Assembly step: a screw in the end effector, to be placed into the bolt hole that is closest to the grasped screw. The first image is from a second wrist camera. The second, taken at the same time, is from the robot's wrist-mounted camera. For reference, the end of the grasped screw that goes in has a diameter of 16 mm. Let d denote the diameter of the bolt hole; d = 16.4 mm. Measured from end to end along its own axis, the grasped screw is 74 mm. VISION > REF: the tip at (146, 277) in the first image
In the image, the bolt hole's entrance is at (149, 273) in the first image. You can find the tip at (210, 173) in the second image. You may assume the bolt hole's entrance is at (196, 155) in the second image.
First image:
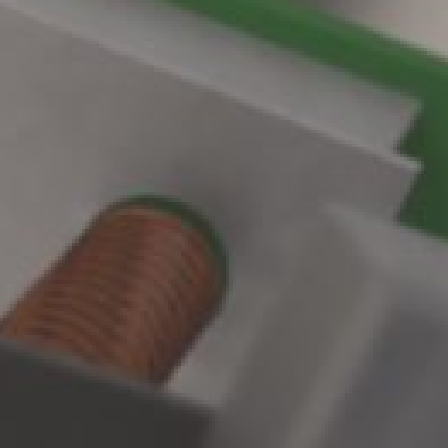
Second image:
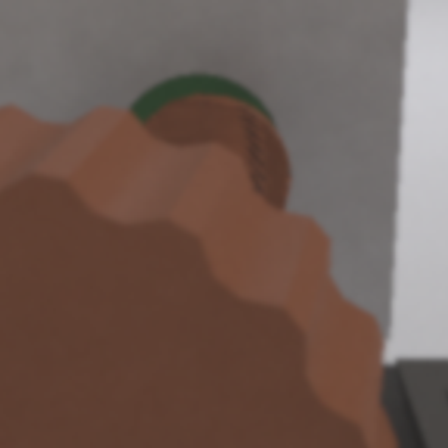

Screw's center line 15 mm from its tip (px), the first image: (92, 343)
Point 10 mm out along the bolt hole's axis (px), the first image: (123, 299)
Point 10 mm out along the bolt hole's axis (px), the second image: (199, 183)
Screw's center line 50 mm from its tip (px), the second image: (98, 364)
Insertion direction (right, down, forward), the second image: [0.10, -0.34, 0.93]
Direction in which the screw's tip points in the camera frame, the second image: [0.28, -0.32, 0.90]
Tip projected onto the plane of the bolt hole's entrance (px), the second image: (208, 160)
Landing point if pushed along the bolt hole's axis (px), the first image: (158, 265)
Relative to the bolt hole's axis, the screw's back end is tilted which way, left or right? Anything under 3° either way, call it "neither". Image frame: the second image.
Left
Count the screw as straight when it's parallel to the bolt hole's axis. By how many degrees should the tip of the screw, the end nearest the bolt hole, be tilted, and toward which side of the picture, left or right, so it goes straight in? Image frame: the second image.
10° to the left
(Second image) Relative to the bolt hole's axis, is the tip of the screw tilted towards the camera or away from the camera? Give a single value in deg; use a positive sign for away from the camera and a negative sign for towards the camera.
2
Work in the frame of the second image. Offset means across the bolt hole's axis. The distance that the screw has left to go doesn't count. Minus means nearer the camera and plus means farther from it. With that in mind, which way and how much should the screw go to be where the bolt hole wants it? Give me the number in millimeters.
-0.7 mm
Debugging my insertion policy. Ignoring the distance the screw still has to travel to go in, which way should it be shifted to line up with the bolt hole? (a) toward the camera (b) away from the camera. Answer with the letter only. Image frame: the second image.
a
